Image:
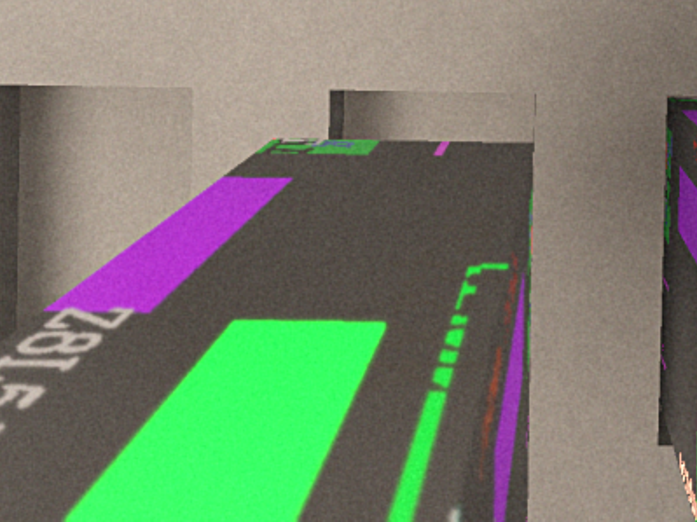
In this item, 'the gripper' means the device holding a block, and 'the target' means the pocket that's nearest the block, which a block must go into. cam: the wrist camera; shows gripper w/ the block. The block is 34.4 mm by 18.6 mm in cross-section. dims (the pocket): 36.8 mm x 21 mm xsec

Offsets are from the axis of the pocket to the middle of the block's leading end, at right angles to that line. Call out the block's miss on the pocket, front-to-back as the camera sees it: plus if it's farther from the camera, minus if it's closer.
-1.9 mm
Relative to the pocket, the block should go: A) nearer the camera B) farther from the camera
B
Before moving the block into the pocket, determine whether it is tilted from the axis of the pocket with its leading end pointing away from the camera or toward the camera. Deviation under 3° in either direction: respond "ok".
toward
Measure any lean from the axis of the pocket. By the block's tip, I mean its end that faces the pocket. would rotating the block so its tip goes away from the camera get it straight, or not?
yes
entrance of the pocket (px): (429, 270)
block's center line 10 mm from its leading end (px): (376, 441)
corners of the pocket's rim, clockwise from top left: (329, 89), (535, 93), (527, 447), (322, 448)
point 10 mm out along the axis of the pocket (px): (419, 301)
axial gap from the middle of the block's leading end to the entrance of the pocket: 31.1 mm
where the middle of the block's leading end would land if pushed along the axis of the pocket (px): (439, 254)
